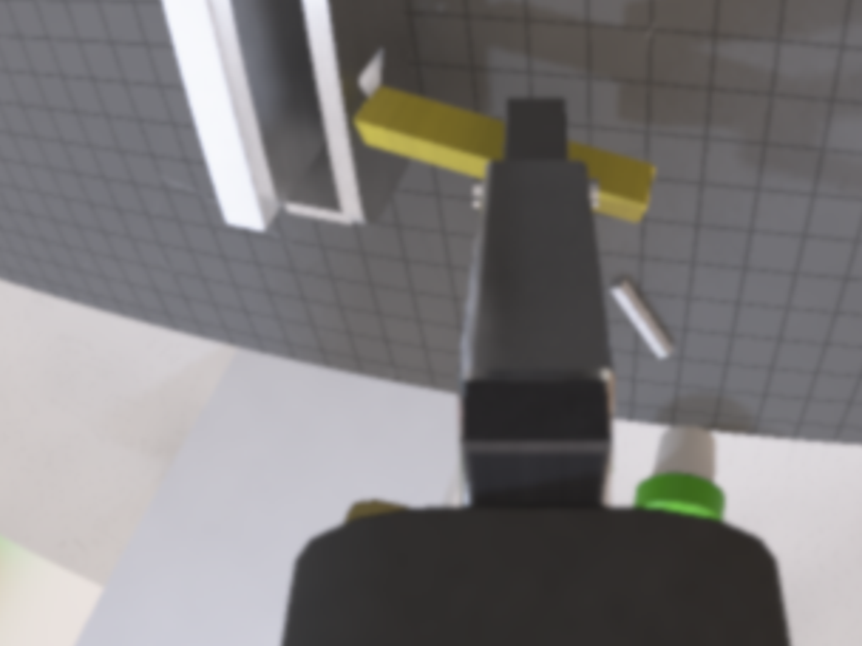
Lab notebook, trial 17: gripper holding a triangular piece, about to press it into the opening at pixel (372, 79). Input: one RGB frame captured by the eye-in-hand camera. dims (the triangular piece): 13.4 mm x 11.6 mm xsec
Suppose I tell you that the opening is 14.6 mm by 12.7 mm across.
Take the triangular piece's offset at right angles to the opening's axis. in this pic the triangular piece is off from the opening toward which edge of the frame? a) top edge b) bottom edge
b
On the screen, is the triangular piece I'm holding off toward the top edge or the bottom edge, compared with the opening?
bottom
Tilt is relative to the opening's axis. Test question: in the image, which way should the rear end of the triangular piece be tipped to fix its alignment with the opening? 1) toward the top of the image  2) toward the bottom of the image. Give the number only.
1
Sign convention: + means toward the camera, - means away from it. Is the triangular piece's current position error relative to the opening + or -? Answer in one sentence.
The error is +.
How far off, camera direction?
8.4 mm too close to the camera.
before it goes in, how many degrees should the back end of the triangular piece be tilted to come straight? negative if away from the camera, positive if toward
+5.4°
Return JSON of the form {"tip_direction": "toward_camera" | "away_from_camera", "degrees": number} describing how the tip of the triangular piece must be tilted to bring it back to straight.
{"tip_direction": "away_from_camera", "degrees": 5.4}
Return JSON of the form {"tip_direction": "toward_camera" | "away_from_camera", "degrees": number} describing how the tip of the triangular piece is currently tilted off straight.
{"tip_direction": "toward_camera", "degrees": 5.4}
